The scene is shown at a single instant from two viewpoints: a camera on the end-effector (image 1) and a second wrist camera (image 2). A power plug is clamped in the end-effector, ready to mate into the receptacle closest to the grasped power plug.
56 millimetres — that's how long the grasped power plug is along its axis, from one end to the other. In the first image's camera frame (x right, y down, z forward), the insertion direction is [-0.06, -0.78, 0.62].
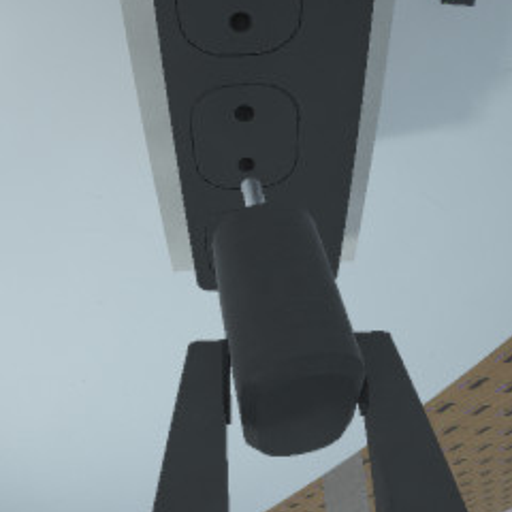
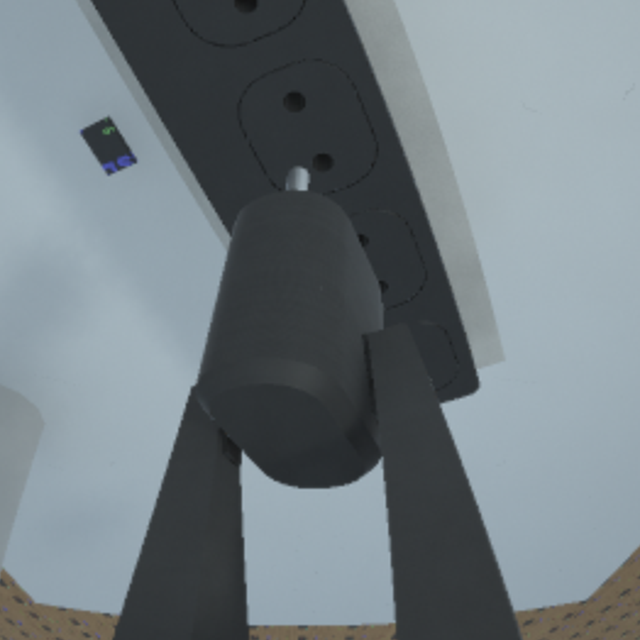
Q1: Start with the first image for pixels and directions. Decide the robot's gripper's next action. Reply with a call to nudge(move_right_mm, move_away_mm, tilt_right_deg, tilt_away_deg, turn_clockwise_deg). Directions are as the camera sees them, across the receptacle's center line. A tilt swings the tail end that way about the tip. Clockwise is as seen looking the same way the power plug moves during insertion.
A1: nudge(-0.1, 1.8, -7, 3, 0)
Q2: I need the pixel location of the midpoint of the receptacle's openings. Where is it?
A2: (245, 140)
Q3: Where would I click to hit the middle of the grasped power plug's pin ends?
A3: (251, 213)
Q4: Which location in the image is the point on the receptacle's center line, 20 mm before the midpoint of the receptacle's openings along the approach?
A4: (249, 185)
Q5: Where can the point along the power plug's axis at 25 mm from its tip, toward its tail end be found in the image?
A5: (271, 290)
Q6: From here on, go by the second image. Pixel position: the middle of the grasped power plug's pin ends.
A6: (315, 208)
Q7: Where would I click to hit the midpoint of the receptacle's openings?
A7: (309, 133)
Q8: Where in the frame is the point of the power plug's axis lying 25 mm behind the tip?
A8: (307, 294)
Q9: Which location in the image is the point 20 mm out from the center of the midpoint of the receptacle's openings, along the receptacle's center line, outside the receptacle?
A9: (311, 172)
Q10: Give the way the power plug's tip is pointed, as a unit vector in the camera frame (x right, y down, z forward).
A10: [0.13, -0.66, 0.74]
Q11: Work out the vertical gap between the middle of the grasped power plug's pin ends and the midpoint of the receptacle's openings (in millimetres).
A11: 32
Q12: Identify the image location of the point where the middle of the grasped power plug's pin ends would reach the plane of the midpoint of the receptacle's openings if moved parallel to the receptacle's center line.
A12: (311, 138)
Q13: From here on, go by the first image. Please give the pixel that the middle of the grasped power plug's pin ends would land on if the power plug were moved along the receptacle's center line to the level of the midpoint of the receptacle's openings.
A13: (245, 135)
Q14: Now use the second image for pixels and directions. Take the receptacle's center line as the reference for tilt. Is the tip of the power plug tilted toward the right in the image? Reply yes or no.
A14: yes
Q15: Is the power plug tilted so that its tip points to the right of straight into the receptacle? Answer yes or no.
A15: yes
